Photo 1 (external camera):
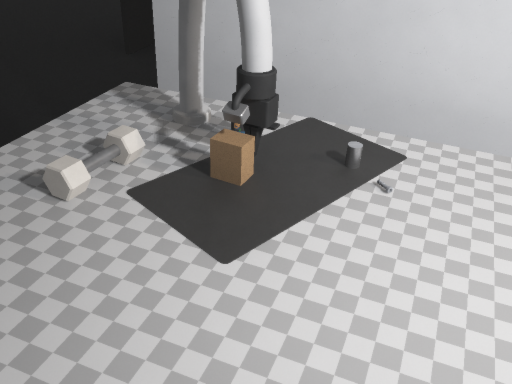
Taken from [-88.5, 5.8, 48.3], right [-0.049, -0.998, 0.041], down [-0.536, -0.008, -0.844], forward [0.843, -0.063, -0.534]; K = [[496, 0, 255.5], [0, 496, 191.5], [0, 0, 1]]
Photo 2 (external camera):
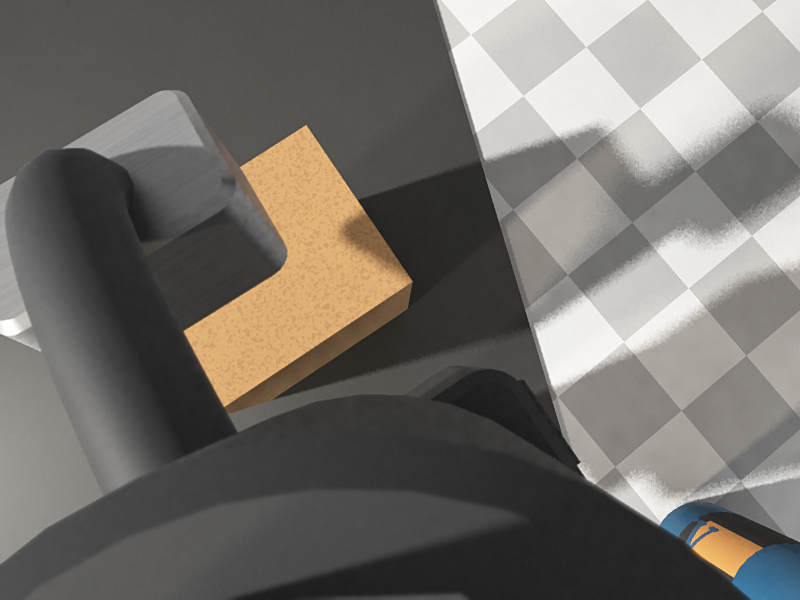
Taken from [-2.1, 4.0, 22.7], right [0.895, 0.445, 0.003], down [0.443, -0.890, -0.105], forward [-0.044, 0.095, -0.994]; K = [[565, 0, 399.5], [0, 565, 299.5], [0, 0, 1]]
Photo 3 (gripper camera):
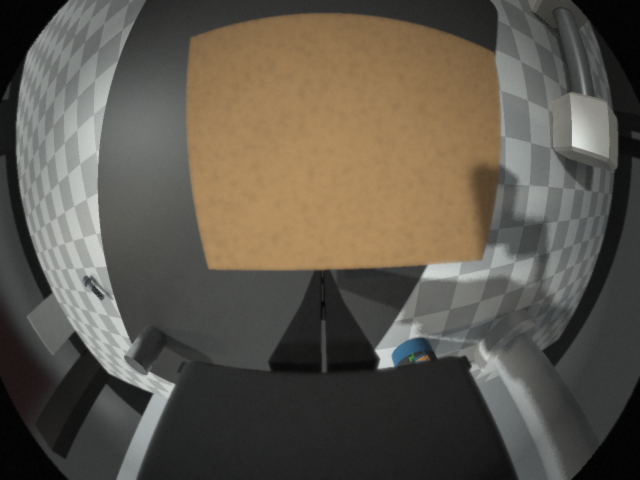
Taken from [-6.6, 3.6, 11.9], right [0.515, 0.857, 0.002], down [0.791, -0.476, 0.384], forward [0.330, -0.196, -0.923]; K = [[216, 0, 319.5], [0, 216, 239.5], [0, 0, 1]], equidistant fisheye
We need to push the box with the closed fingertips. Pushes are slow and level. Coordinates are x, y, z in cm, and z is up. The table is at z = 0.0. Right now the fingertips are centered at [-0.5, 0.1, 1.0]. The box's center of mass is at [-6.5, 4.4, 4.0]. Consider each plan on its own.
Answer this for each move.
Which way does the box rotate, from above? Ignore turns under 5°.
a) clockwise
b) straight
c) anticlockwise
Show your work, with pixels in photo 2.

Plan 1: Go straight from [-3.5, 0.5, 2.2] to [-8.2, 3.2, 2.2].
Center of mass: [285, 289]
Path: [321, 429] to [240, 303]
Looking along the push, its line passes 1.8 cm left of the center of mass.
Pushing on the left turns it clockwise.
Answer: a

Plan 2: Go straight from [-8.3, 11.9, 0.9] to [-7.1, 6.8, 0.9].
Center of mass: [285, 289]
Path: [348, 111] to [316, 238]
The line of the push goes through the center of mass.
The fingertip meets that side 47° from head-on, so it slides along it, and the force ends up left of the center of mass.
That turns it clockwise.
Answer: a
